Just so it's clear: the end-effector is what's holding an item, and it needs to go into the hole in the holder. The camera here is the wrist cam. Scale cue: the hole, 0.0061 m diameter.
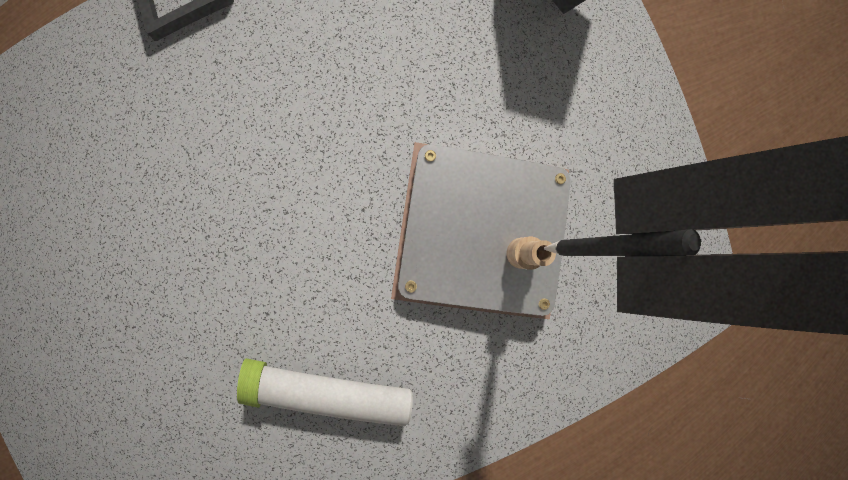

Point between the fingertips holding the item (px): [624, 245]
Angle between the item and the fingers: 17°
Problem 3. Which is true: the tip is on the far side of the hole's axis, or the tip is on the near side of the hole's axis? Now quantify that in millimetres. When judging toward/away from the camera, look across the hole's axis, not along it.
Far side, 0.1 mm
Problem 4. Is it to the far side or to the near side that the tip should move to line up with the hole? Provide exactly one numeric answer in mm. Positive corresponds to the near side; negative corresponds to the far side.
0.1
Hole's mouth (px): [544, 253]
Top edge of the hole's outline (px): [543, 245]
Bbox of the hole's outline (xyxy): [536, 245, 551, 261]
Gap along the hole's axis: 1.2 mm
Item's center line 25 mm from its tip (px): [573, 247]
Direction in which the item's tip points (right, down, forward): [-0.11, 0.04, 0.99]
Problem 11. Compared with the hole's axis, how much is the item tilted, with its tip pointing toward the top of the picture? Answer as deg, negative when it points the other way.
0
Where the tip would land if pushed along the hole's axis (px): [544, 248]
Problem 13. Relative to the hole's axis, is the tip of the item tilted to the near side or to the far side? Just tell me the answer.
Near side
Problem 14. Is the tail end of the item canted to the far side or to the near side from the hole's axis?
Far side
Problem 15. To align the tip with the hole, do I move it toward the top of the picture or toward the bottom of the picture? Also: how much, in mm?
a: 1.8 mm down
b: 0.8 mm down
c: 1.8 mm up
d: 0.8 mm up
a
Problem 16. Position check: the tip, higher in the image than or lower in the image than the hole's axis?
Higher
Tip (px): [545, 248]
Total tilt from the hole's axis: 3°
